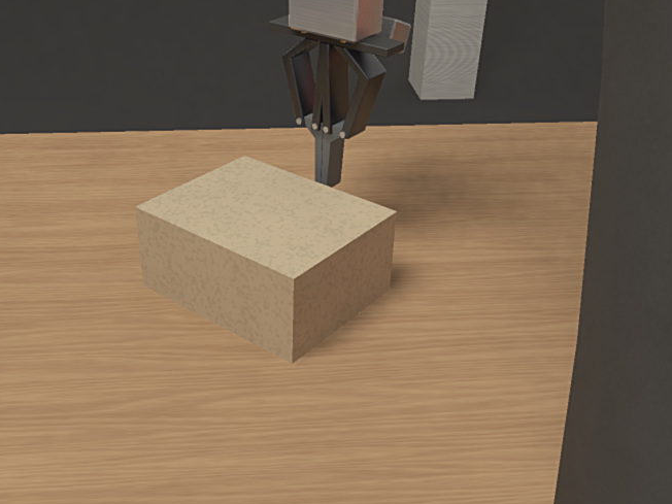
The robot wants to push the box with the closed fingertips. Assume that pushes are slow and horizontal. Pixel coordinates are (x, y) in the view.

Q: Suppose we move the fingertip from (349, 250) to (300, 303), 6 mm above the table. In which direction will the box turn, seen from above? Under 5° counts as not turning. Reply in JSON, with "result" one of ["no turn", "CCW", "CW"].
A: {"result": "CW"}
